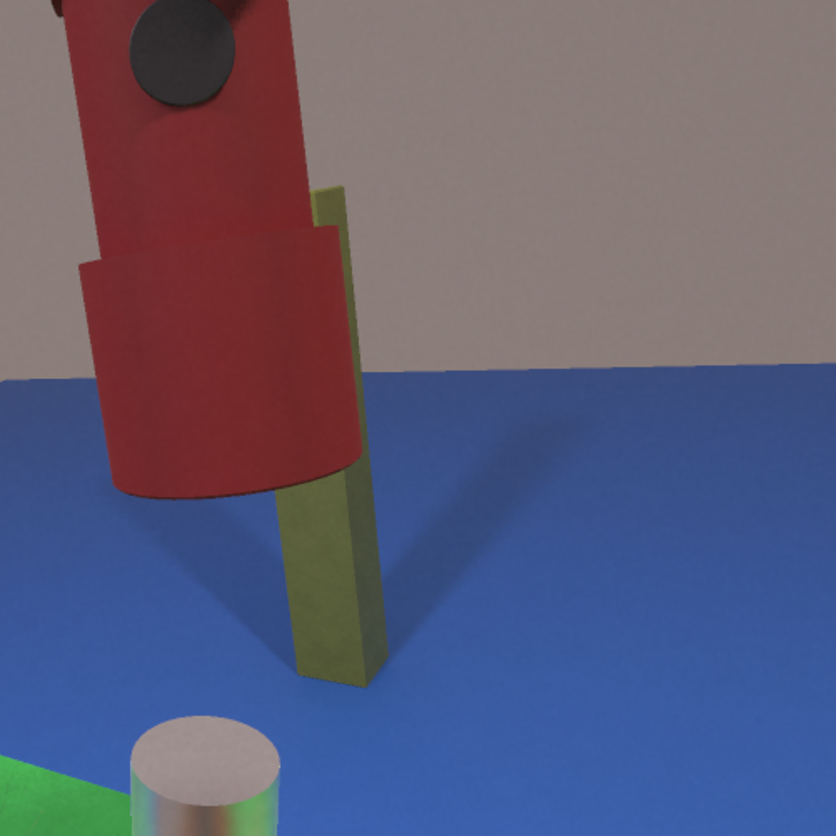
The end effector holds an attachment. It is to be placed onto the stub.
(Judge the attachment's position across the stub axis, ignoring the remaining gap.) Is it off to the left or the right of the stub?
right
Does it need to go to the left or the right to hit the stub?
left
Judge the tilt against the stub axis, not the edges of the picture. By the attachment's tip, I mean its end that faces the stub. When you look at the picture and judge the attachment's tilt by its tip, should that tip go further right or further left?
The tip should go further left.
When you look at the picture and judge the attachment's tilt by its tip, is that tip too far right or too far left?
The tip is too far right.
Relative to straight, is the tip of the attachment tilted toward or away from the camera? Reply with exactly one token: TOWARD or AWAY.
TOWARD
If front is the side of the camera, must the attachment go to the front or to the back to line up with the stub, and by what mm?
To the front, 9.2 mm.
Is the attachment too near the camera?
No
